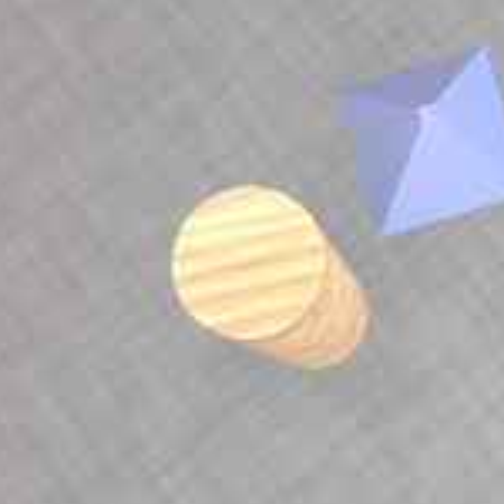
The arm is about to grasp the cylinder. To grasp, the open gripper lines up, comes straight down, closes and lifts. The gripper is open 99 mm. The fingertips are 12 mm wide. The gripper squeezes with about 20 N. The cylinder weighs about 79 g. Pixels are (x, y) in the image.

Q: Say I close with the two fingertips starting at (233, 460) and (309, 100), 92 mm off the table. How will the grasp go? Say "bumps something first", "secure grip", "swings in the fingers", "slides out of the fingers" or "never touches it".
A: secure grip
